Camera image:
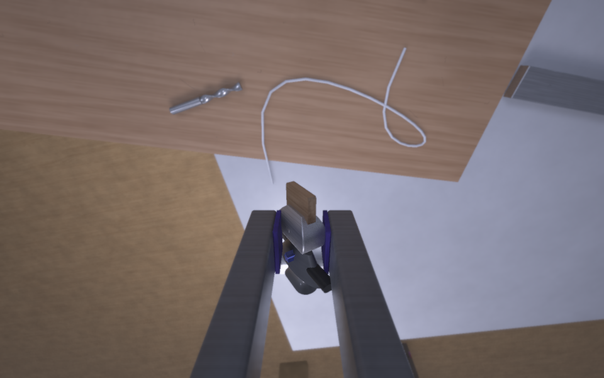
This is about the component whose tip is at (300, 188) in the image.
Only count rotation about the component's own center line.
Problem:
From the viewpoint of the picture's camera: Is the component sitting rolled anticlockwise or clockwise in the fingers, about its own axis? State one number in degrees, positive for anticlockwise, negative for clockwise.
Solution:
31.4

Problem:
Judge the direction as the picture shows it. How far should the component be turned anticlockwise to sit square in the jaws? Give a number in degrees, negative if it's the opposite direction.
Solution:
-31.4
